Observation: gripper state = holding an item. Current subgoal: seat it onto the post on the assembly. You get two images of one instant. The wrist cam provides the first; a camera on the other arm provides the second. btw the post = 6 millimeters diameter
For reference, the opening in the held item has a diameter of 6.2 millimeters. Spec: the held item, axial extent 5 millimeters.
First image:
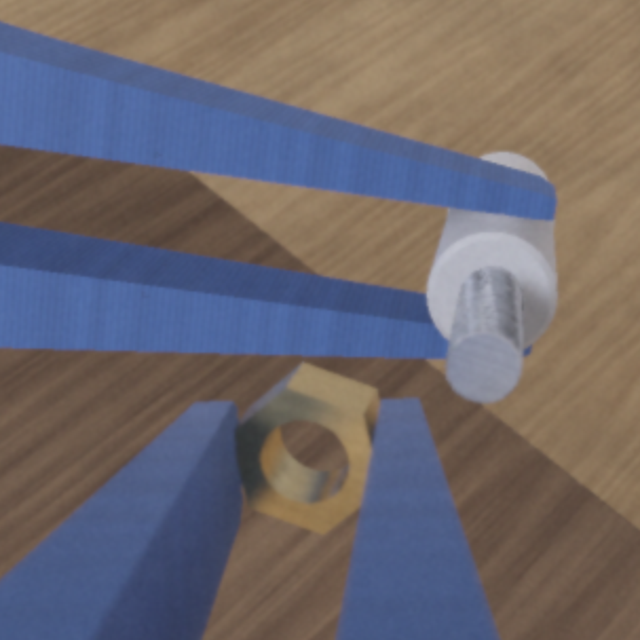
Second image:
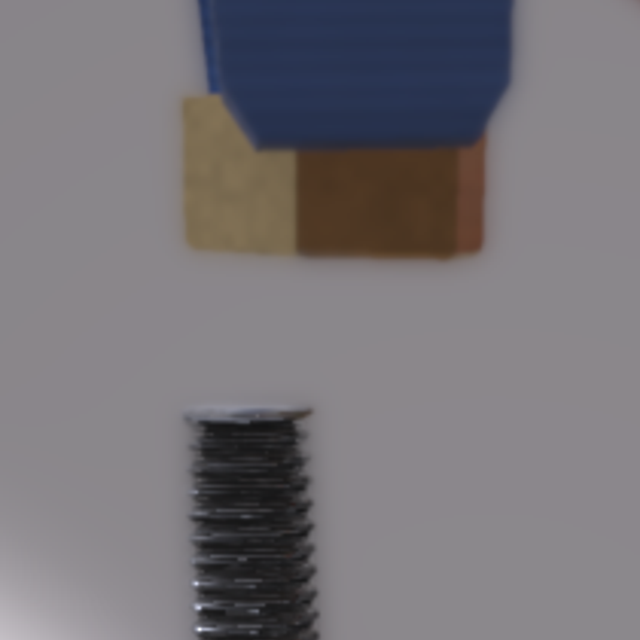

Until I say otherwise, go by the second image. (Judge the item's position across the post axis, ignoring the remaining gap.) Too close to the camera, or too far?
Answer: Too close.
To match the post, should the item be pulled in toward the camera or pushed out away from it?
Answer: Pushed out
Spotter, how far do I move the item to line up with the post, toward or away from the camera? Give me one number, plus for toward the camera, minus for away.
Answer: -11.3 mm
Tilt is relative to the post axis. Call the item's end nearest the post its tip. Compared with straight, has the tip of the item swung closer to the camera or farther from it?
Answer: farther
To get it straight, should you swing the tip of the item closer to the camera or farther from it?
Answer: closer
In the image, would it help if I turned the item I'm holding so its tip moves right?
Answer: Yes
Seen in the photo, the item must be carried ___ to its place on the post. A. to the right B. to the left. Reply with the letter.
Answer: B
